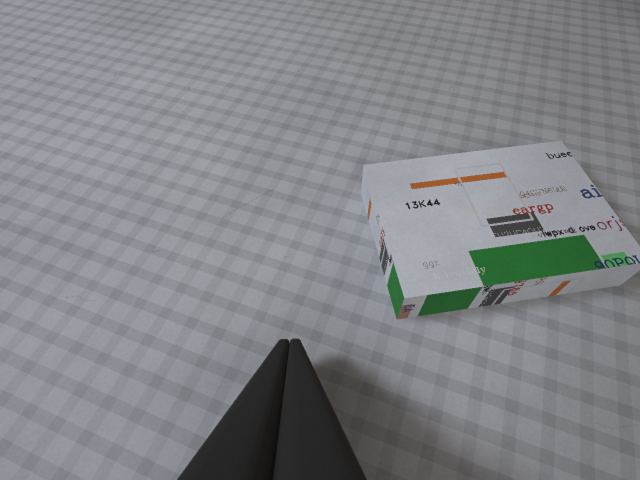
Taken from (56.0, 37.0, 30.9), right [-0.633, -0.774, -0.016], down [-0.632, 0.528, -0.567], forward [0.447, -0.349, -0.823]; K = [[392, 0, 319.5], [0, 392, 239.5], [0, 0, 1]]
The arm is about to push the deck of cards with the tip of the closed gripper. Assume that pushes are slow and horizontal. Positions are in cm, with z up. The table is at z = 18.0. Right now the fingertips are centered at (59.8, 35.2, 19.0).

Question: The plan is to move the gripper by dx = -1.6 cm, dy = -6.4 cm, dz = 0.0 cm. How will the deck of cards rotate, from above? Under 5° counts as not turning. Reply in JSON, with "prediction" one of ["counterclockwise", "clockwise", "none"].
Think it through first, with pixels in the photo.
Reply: The push goes from (290, 350) to (464, 271).
In the photo, it goes mostly right.
The center of mass is at (486, 222).
The push's line passes below the center of mass.
Pushing right, below the center of mass, turns it counterclockwise.
Answer: {"prediction": "counterclockwise"}
